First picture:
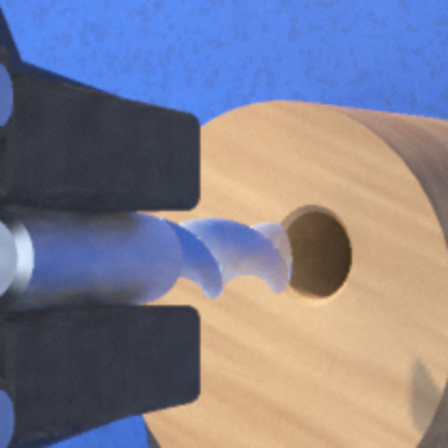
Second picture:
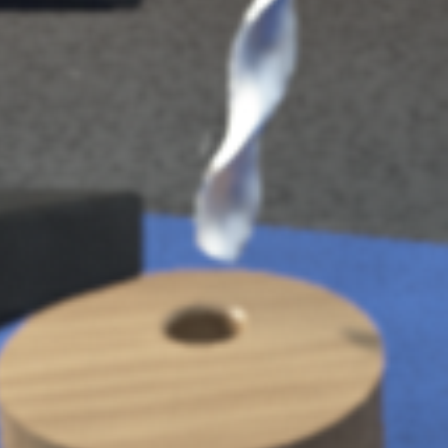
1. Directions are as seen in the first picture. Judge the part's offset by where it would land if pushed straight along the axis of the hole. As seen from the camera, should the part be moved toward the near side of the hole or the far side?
far
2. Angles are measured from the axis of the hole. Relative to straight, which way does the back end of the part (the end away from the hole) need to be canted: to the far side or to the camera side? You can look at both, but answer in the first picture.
Far side
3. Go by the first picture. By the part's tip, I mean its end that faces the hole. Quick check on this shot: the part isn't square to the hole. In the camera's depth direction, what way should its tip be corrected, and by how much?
Toward the camera, 18°
